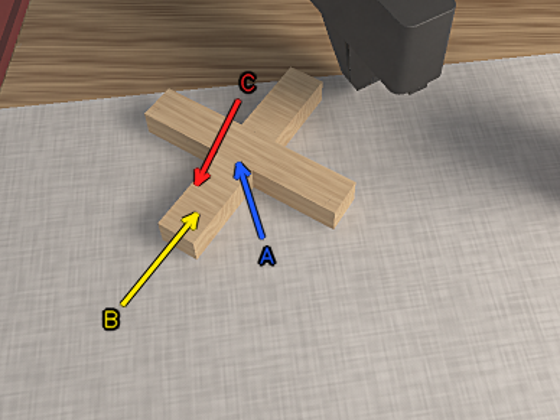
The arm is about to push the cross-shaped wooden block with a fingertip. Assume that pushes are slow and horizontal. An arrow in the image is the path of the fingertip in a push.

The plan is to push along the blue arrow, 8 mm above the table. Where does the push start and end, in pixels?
From (262, 237) to (238, 164)

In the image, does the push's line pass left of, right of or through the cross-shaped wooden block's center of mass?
Left of it

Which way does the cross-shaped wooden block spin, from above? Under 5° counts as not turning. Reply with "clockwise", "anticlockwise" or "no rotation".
clockwise
